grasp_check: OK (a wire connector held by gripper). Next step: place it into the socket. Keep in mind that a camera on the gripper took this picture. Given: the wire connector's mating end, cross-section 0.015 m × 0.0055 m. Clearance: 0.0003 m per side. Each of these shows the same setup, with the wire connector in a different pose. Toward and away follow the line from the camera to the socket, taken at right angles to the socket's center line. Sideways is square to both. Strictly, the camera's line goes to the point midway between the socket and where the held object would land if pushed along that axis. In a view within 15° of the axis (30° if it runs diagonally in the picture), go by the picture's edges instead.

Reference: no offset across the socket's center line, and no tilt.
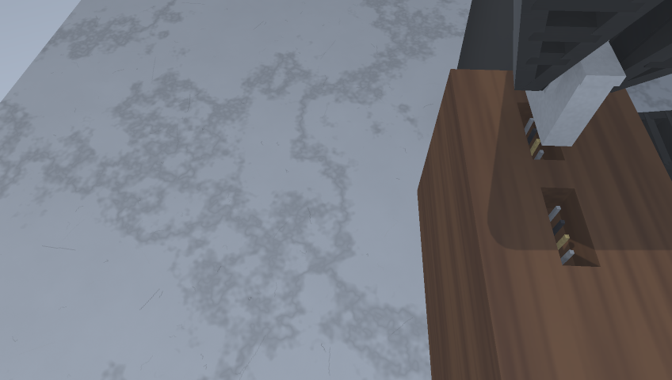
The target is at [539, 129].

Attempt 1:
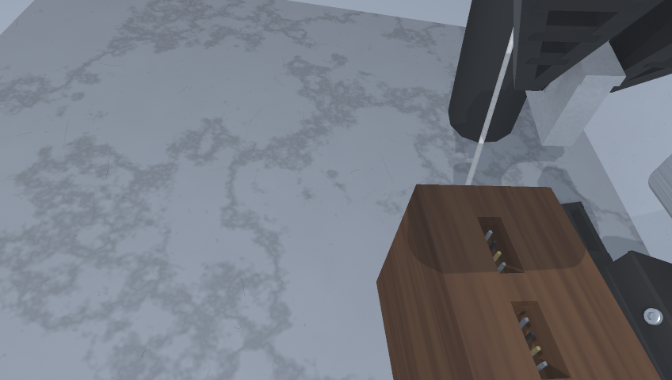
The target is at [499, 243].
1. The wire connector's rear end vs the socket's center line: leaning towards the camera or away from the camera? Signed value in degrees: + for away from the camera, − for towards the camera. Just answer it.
-10.7

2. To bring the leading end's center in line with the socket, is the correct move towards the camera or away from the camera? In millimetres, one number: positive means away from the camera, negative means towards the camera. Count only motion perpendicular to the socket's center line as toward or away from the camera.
-7.8

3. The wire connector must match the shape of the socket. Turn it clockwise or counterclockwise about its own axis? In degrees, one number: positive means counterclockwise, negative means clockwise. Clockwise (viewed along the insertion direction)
7.6

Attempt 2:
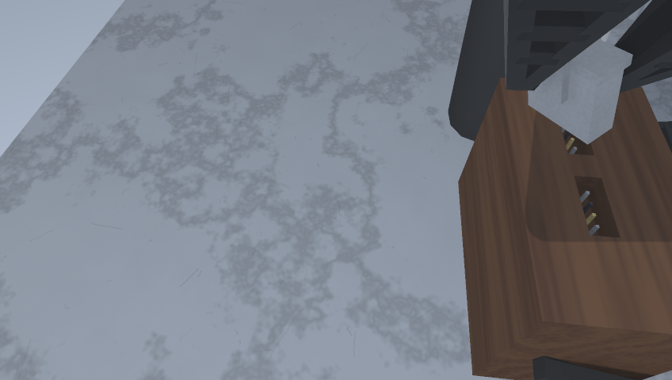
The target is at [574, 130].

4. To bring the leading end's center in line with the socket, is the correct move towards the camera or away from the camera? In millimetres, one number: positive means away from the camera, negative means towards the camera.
19.4

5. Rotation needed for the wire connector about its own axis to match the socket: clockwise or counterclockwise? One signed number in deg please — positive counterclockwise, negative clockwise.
-33.7

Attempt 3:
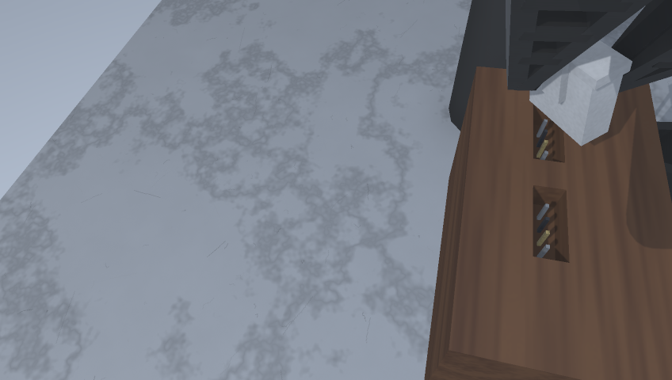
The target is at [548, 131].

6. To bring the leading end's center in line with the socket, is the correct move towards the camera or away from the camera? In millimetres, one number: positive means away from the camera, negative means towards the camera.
2.1

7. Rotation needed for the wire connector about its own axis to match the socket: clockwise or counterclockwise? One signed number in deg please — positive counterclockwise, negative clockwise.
-36.0

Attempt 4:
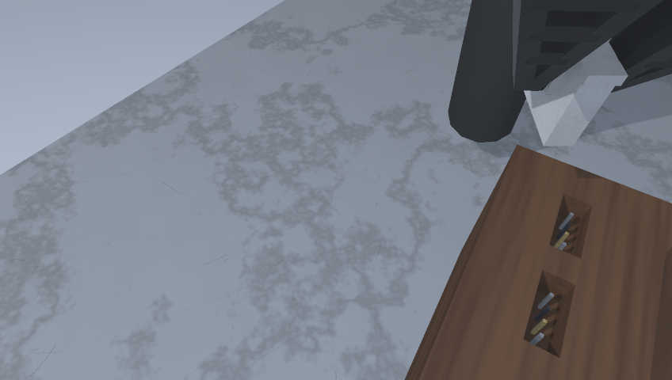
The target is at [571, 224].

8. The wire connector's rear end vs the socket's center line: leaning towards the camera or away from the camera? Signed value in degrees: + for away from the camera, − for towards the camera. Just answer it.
-6.0

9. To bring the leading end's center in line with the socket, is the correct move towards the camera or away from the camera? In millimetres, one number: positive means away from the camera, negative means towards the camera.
-4.2

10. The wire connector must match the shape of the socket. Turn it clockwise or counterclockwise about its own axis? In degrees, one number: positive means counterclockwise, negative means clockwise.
-29.5

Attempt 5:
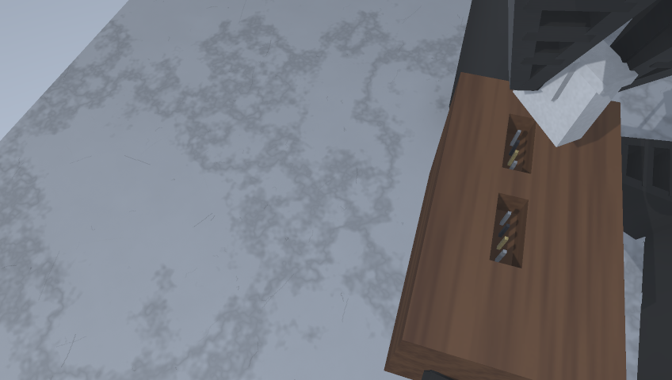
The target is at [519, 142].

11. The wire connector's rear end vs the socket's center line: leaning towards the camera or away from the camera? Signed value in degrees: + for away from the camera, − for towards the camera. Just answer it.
0.3

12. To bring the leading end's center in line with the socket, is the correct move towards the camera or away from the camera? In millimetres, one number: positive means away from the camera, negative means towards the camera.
1.9

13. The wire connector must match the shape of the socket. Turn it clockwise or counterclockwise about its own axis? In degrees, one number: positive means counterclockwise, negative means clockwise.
-37.6

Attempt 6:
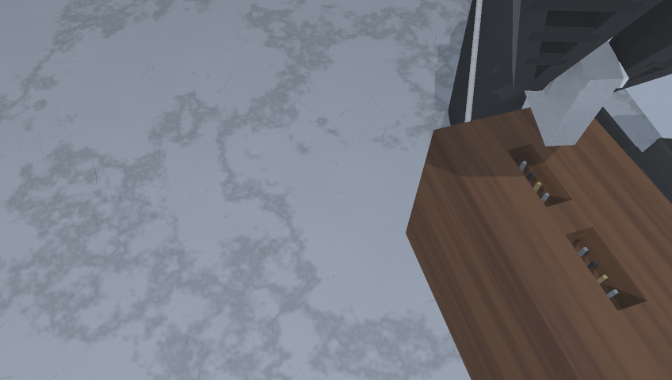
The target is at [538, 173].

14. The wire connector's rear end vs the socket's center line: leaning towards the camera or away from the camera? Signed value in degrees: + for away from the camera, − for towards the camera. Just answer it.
-2.6

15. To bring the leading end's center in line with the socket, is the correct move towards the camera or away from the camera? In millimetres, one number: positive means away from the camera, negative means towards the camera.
-3.4

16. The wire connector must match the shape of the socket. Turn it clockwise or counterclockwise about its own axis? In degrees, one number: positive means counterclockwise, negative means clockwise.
14.7

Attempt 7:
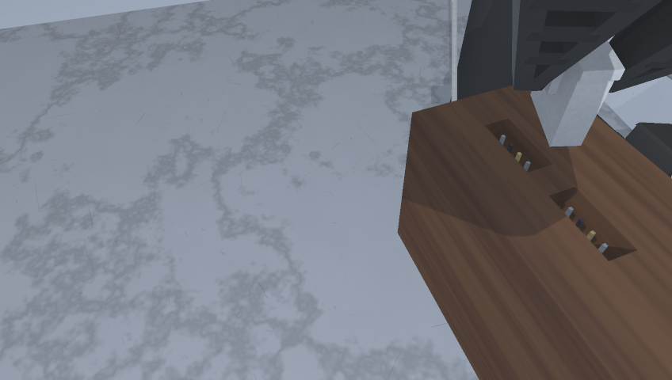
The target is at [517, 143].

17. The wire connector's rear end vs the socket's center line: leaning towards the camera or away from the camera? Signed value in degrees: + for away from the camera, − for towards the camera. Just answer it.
-3.2

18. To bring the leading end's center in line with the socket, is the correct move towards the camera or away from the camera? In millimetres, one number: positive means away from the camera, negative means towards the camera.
0.2

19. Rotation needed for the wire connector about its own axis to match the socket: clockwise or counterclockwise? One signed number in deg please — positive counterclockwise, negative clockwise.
22.4
